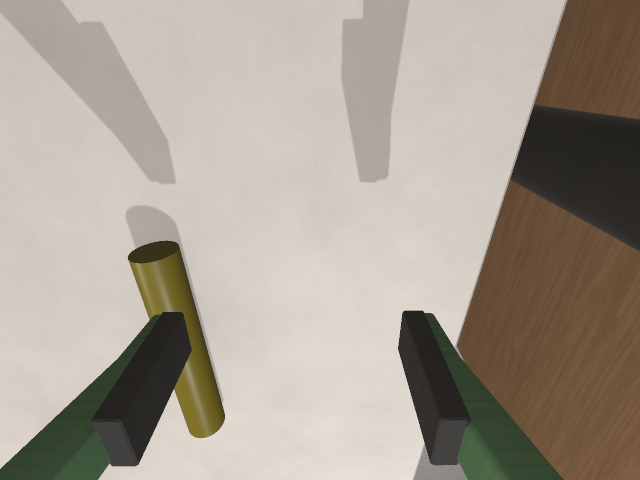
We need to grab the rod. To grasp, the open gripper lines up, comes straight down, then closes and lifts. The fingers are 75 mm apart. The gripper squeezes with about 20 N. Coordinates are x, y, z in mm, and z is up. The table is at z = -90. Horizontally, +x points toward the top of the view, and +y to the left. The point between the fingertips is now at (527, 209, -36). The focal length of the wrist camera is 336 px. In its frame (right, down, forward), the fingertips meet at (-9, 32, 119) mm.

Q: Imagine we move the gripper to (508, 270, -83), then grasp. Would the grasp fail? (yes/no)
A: no

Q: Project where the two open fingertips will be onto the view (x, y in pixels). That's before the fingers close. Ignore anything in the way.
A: (106, 295) and (254, 295)

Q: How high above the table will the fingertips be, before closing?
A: 7 mm
